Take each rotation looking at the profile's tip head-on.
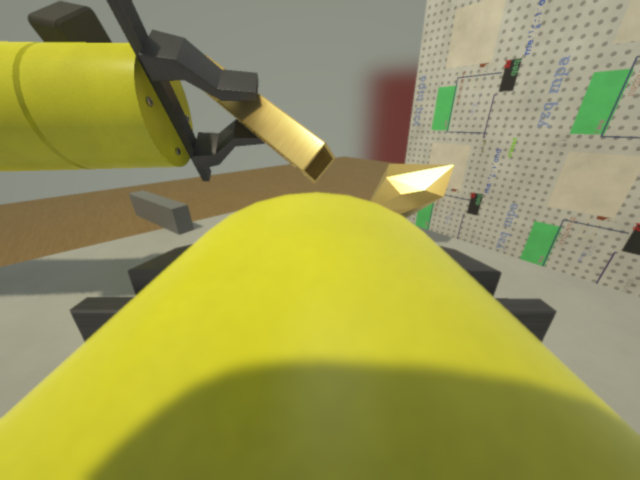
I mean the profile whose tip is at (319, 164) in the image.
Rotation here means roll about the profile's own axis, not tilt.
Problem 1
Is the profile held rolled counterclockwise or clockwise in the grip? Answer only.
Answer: Counterclockwise

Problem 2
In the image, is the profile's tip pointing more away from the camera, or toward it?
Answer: Toward

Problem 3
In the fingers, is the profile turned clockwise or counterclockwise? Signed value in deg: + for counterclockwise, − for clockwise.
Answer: 30
